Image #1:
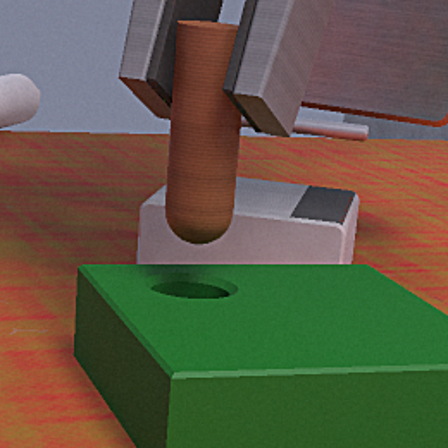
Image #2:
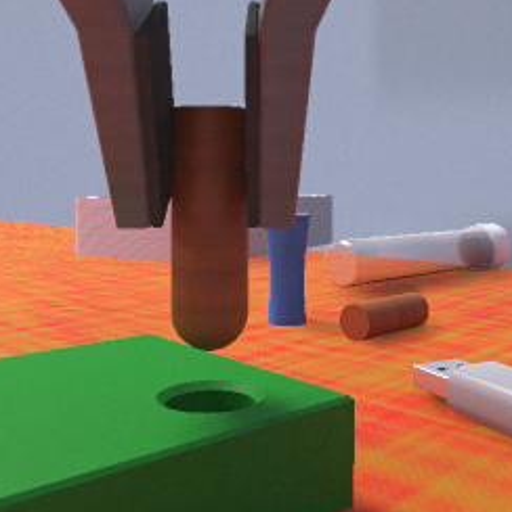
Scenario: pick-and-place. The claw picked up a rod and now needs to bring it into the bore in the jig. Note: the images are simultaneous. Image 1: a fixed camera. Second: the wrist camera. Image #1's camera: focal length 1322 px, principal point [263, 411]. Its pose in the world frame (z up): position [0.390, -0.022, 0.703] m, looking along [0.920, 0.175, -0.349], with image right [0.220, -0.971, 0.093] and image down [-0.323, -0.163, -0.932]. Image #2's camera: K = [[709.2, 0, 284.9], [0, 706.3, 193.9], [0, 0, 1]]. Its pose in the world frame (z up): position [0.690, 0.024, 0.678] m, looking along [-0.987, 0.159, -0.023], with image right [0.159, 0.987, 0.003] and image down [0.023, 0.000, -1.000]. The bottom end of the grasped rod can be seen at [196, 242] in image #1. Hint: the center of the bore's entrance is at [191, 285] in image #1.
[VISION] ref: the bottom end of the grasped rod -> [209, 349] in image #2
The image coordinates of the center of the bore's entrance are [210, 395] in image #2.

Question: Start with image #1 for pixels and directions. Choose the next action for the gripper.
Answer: Shift the rod 0.9 mm toward the viewer. Then push it straight in.
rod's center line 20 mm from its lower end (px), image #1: [206, 116]
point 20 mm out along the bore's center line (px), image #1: [200, 161]
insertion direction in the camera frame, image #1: [-0.09, 0.93, 0.35]
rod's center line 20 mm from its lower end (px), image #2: [209, 207]
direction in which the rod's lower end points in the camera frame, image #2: [0.00, 1.00, 0.02]
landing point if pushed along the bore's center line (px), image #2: [209, 397]
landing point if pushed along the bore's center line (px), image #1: [193, 284]
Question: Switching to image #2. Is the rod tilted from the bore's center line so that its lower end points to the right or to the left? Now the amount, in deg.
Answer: 0°
